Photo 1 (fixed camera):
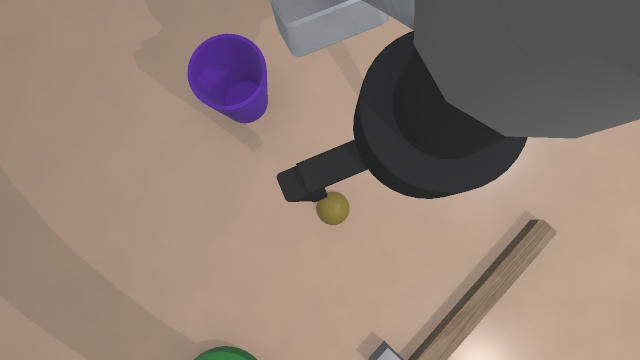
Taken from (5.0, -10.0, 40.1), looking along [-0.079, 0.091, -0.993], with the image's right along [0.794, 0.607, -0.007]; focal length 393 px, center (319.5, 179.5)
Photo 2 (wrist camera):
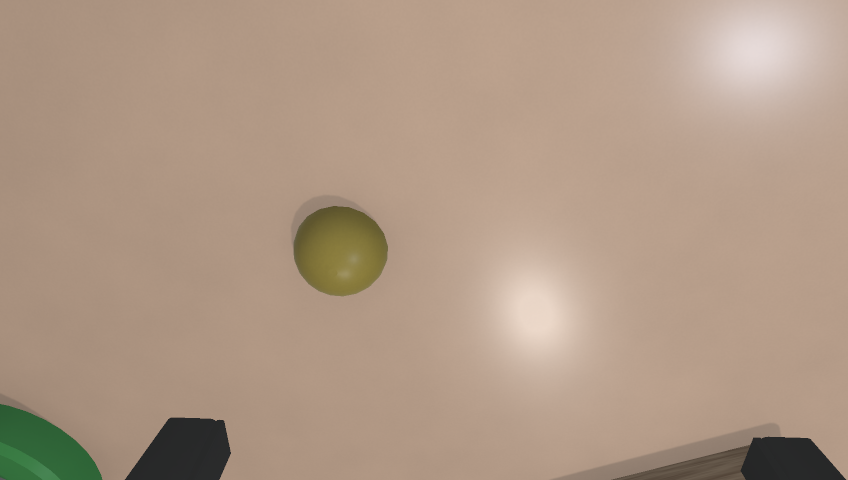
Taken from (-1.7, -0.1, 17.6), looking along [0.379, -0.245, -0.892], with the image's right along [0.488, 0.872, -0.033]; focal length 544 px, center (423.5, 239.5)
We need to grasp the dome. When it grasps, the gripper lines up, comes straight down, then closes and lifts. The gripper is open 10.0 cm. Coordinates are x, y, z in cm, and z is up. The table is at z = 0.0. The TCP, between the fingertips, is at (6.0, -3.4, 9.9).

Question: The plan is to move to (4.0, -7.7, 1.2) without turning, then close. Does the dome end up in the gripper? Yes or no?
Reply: No
